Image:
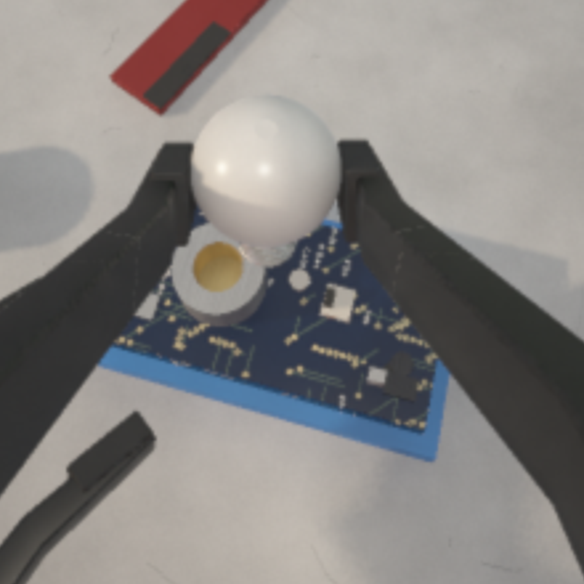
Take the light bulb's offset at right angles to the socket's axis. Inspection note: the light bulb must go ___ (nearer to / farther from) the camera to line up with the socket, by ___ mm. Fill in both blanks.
Farther from, 15.6 mm

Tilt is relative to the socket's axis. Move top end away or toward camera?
toward

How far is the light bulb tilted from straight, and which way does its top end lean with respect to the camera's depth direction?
6 degrees, top end away from the camera

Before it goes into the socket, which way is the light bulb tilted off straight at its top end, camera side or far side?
Far side

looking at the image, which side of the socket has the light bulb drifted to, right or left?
right

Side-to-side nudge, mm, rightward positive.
-14.0 mm

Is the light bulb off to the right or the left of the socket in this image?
The right

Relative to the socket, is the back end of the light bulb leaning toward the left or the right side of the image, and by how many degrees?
Toward the right side, 4 degrees

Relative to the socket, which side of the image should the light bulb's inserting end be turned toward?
Right
